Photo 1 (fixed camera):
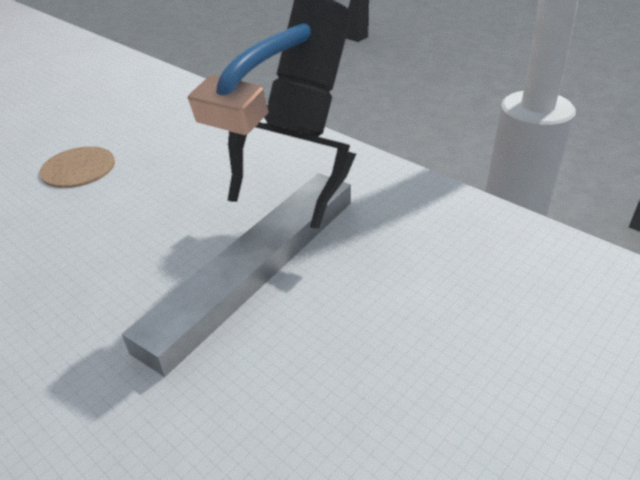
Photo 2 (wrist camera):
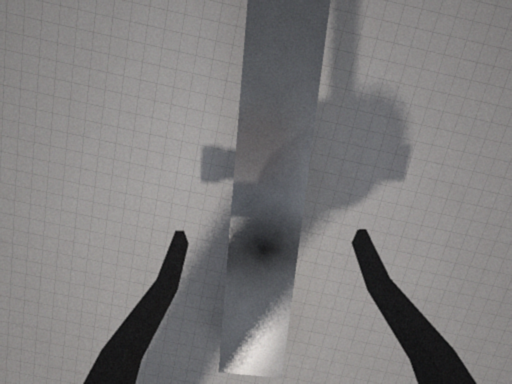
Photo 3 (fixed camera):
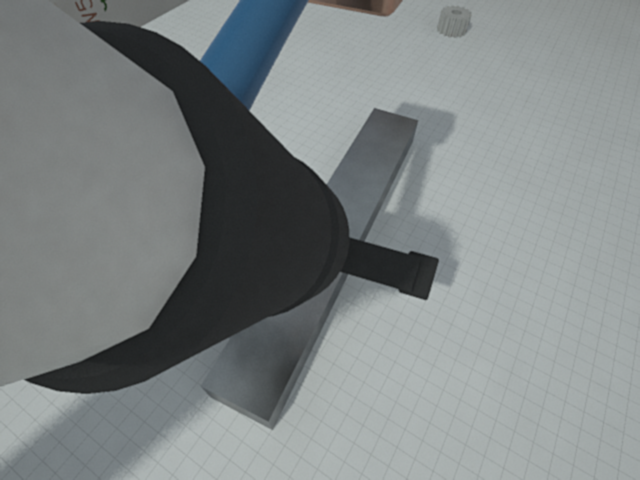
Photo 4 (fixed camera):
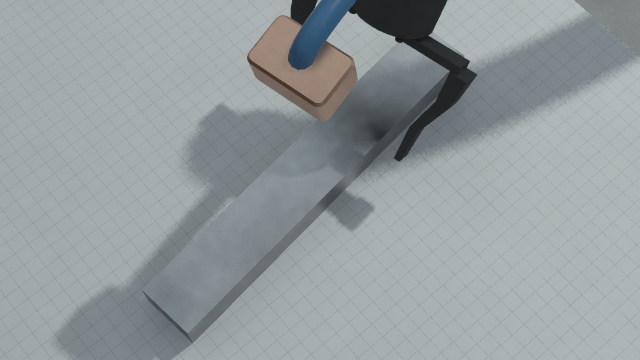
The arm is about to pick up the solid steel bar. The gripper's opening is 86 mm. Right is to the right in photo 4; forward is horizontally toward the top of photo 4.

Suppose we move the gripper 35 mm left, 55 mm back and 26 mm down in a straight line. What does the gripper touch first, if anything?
Nothing
